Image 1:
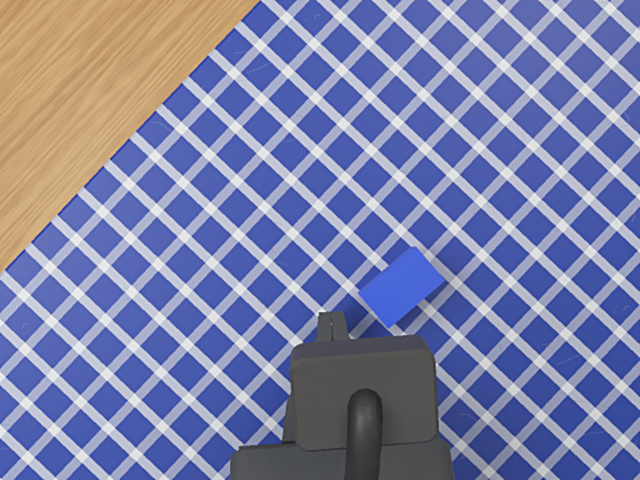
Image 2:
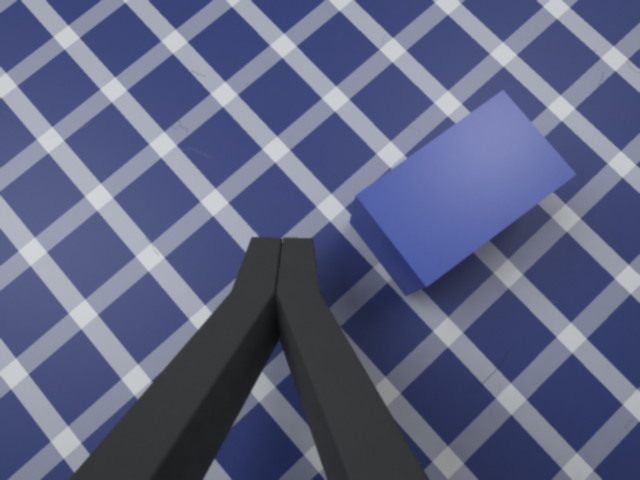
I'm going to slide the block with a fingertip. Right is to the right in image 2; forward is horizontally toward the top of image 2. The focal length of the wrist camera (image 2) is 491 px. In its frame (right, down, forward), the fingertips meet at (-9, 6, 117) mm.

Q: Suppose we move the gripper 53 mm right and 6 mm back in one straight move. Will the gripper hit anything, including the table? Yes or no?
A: Yes

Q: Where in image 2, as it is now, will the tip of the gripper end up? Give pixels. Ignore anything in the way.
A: (508, 289)

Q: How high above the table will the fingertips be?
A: 15 mm

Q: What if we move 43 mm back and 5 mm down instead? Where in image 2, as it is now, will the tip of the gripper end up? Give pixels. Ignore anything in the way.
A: (282, 450)

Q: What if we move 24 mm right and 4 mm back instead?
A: (384, 279)

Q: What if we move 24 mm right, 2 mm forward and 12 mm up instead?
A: (389, 247)
